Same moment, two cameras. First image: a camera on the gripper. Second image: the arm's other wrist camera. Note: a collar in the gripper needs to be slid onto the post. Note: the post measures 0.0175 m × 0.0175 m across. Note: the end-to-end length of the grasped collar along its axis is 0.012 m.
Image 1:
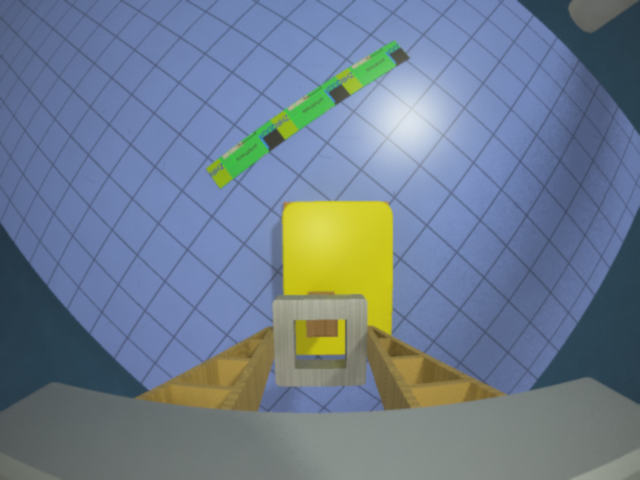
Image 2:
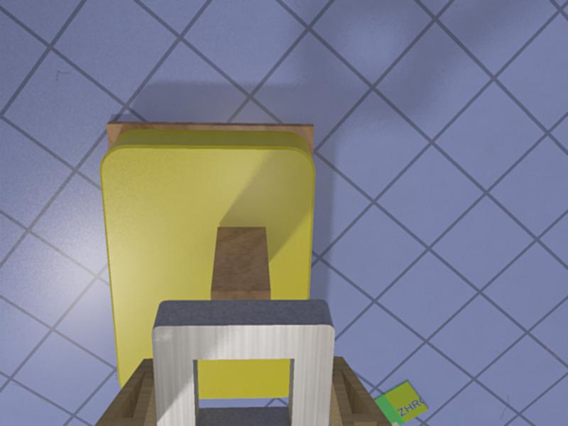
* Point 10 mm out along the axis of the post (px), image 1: (322, 327)
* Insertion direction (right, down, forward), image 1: [0.00, -0.03, 1.00]
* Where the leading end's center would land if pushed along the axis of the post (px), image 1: (320, 323)
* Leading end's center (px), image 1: (320, 336)
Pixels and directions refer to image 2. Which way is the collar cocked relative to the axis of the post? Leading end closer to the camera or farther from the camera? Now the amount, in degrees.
0°
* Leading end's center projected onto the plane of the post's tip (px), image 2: (244, 319)
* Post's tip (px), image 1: (322, 322)
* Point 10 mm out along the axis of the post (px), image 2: (240, 339)
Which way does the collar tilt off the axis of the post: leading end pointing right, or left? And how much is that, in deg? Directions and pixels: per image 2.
0°
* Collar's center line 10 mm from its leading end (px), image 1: (320, 343)
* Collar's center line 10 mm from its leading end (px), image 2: (243, 395)
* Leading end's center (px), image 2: (244, 370)
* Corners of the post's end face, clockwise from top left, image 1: (308, 310), (335, 310), (335, 335), (309, 335)
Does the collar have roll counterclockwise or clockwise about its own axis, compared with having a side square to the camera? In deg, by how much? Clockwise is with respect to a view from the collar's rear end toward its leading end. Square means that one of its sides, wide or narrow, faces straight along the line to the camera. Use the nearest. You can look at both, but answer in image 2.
0°
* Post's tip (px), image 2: (240, 320)
